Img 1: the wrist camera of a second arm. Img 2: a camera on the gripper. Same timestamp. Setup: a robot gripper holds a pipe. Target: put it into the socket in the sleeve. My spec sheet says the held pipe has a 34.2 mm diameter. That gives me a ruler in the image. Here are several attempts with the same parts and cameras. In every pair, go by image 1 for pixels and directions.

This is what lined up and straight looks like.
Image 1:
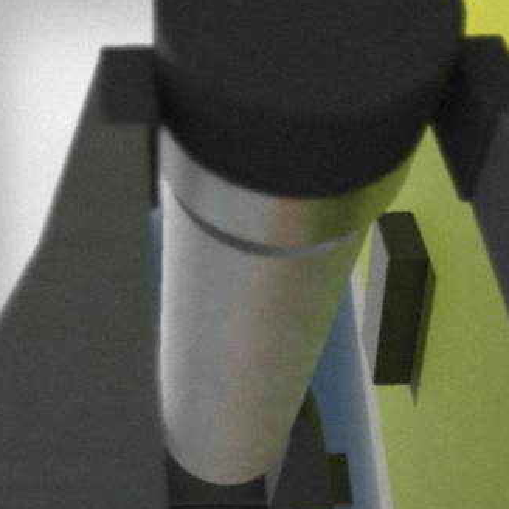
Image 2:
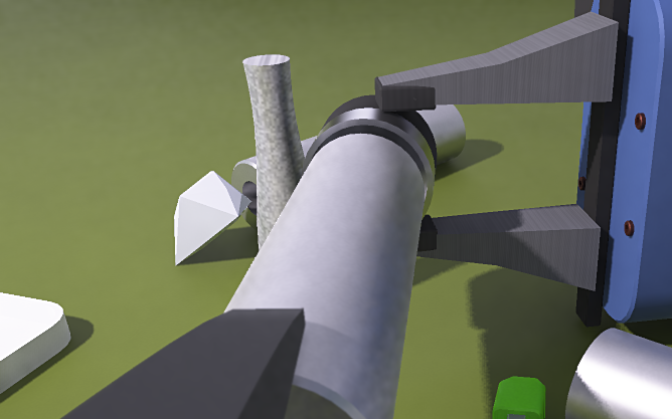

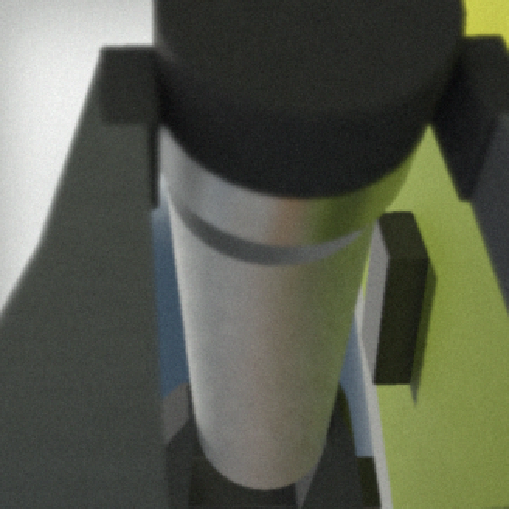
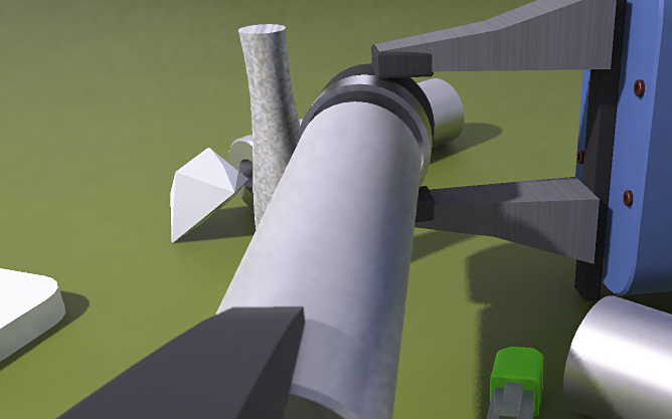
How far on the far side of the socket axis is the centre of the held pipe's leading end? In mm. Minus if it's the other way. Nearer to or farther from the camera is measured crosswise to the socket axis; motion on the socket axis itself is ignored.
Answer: 0.0
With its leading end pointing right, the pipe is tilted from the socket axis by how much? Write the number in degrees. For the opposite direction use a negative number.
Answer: -5
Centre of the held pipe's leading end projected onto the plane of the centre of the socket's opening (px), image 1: (280,133)

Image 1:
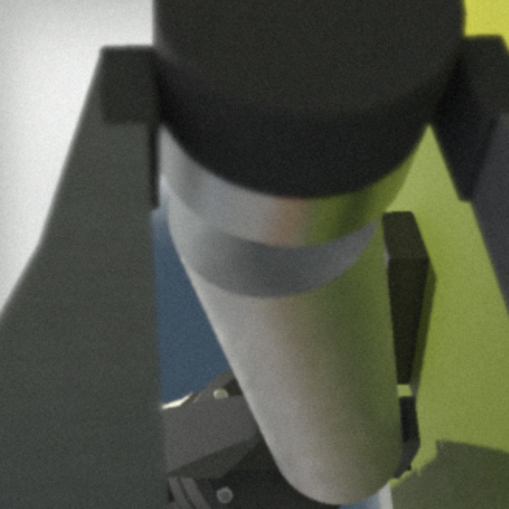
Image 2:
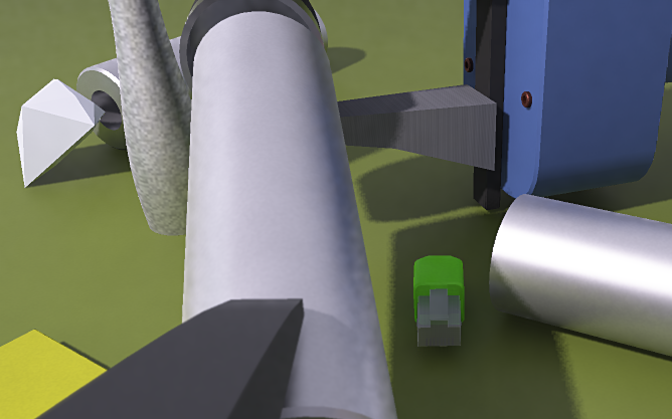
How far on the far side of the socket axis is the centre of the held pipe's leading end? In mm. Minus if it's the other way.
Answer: -2.5
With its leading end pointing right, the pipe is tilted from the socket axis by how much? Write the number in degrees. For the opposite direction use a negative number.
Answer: -14
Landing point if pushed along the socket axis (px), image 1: (281,147)

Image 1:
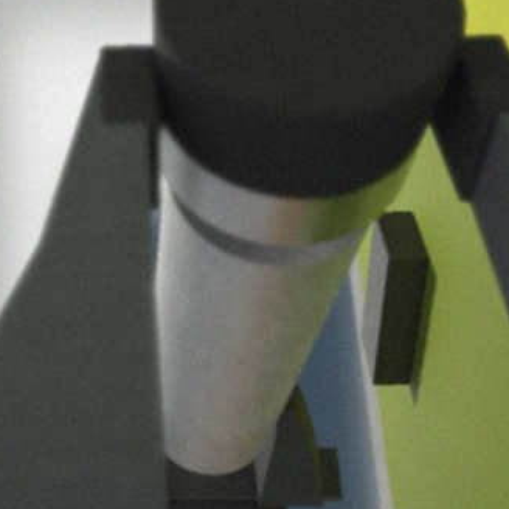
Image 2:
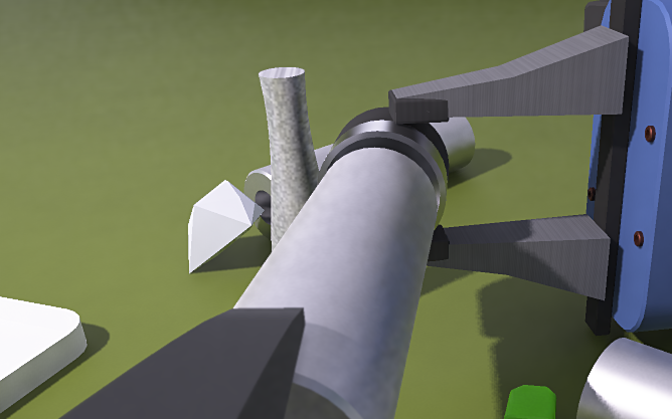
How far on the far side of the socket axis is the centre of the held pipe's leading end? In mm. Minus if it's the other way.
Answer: 0.0
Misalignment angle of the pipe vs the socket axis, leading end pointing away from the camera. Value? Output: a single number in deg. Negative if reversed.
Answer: -1
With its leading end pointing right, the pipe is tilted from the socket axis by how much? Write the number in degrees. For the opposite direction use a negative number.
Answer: 2
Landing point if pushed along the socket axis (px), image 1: (280,132)

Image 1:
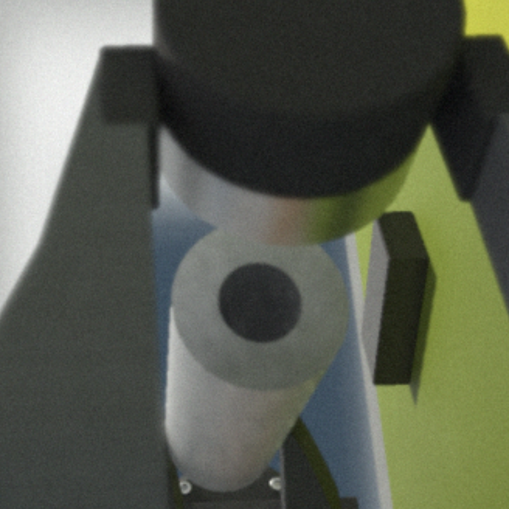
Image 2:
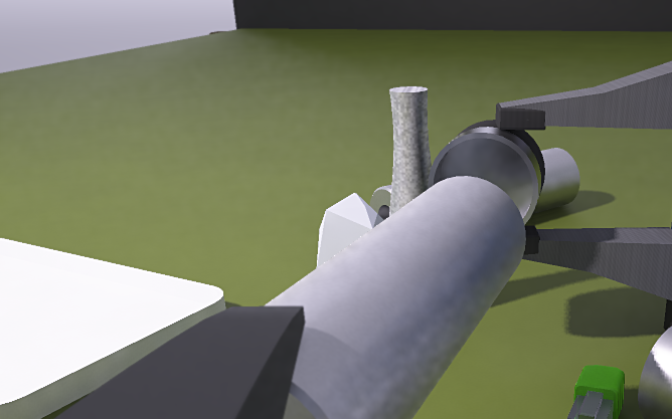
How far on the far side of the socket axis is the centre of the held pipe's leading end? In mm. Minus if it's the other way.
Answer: -2.9
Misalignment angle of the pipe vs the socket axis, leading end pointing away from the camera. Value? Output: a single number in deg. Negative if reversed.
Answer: -6
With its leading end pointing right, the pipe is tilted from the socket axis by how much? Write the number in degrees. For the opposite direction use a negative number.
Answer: 1
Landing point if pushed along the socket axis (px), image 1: (293,152)

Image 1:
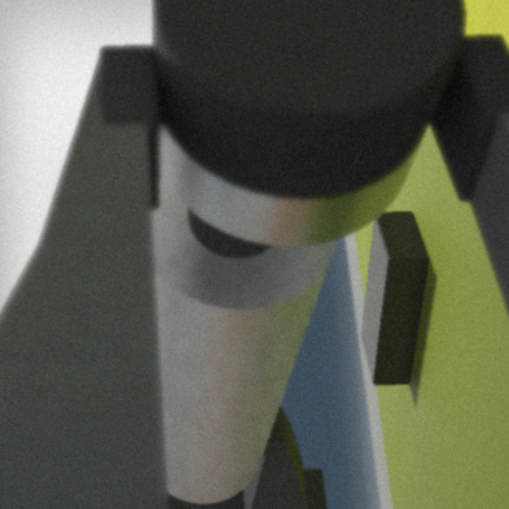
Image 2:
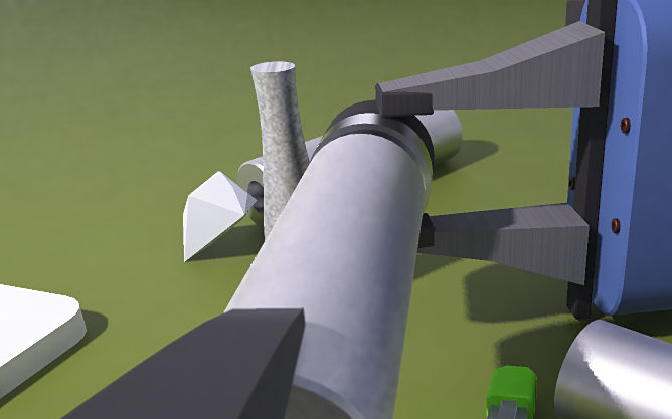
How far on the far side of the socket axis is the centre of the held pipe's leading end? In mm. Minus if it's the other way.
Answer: -2.6
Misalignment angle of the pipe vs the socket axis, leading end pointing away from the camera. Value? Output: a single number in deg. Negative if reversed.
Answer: 0
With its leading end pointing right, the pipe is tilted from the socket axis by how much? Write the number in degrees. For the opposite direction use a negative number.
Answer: 0
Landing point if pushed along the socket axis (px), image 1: (246,141)
